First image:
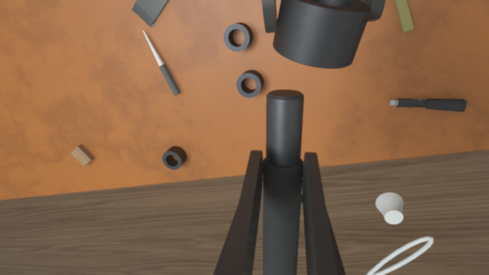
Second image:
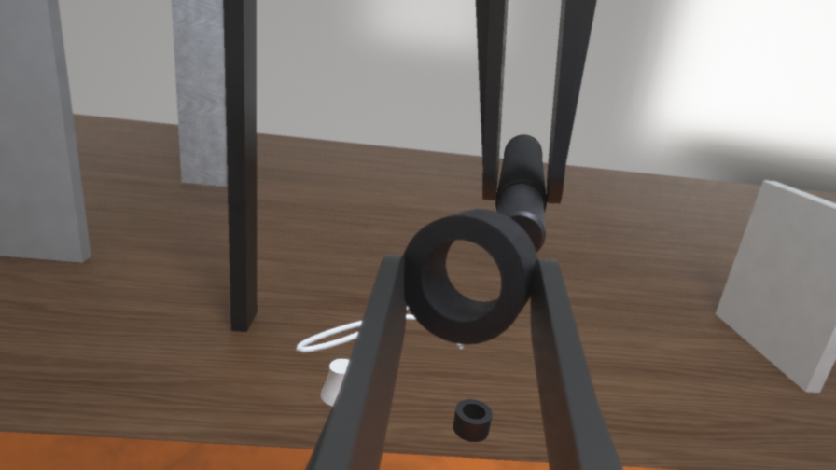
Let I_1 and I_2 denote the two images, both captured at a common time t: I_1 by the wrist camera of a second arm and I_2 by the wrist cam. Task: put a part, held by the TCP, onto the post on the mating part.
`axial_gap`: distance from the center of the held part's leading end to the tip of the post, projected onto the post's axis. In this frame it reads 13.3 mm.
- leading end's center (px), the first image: (312, 52)
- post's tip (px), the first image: (285, 92)
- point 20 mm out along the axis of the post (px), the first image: (287, 31)
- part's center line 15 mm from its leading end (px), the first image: (325, 4)
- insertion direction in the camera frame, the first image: [0.02, 0.93, 0.38]
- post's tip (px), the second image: (519, 236)
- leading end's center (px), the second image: (480, 266)
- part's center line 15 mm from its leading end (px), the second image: (462, 279)
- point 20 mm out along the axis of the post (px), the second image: (517, 270)
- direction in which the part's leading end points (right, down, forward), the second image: [0.36, -0.14, 0.92]
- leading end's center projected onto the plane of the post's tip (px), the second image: (485, 244)
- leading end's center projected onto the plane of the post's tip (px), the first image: (309, 91)
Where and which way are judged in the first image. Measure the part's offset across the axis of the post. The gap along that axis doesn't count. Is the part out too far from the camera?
Yes
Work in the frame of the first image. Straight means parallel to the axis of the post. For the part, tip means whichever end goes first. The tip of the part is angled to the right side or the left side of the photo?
It is angled to the left side.
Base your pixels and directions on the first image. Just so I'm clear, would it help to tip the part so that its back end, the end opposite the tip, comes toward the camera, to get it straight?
No
